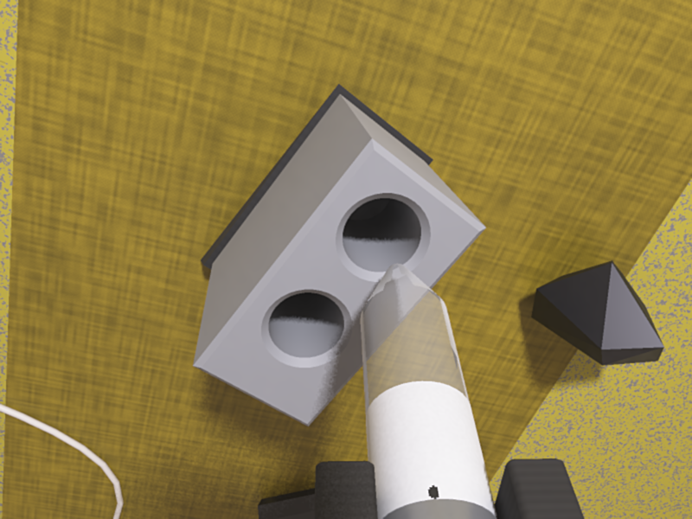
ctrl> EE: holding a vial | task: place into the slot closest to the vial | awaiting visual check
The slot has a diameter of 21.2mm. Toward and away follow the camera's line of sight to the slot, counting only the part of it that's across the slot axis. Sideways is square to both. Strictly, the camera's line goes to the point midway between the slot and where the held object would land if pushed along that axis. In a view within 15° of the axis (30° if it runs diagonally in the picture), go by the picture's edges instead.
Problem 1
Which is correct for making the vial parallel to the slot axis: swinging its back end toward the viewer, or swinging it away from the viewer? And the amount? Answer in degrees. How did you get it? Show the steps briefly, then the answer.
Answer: Tip at [396, 271]
50 mm back along its center line: [421, 434]
If it were straight, that would be at [454, 394]
The difference has a component of 28.3 px away from the viewer
At about 4.24 px/mm, that's 28.3 / 4.24 = 6.7 mm
Its back end leans asin(6.7 / 50) = 8° that way, so its tip points toward the viewer
So: Toward, 8°

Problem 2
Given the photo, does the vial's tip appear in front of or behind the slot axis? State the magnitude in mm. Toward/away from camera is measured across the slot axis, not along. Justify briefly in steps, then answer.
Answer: Tip at [396, 271], slot at [383, 239]
Gap along the axis ≈ 6.9 mm
Pushed straight in, it lands at [391, 260]
Its miss has a component of 22.6 px away from the viewer
Scale that way ≈ 3.4 px/mm
Offset = 22.6 / 3.4 = 6.6 mm
So: Behind, 6.6 mm

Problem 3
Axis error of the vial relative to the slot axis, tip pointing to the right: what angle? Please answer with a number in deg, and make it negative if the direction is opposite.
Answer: 10

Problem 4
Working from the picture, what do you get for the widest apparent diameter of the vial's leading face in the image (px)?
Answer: 20 px

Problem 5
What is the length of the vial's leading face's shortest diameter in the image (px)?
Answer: 15 px

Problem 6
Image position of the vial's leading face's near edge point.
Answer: [393, 264]

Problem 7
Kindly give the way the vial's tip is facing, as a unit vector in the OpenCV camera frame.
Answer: [-0.02, -0.59, 0.81]

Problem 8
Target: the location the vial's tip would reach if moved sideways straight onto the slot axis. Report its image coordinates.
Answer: [388, 249]
